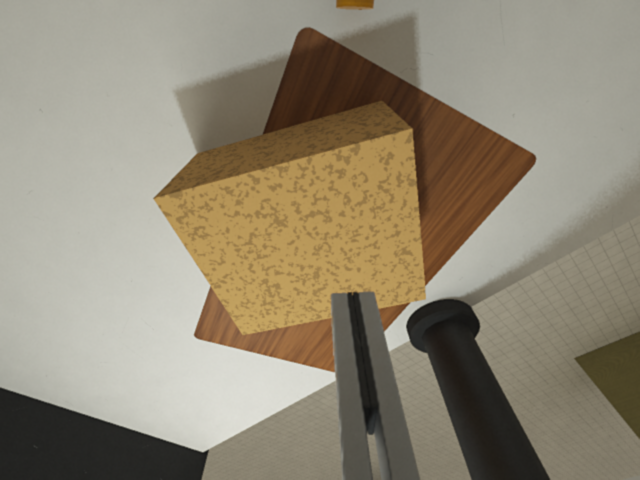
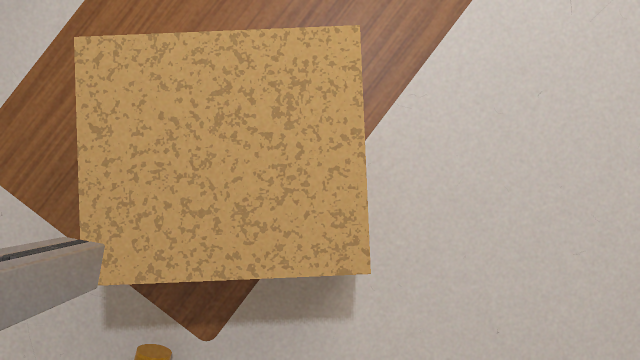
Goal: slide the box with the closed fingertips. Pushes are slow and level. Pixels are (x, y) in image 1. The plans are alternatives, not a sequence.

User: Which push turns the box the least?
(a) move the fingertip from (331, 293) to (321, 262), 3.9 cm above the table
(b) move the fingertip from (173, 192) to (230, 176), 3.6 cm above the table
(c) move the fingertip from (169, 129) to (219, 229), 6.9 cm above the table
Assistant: (a)
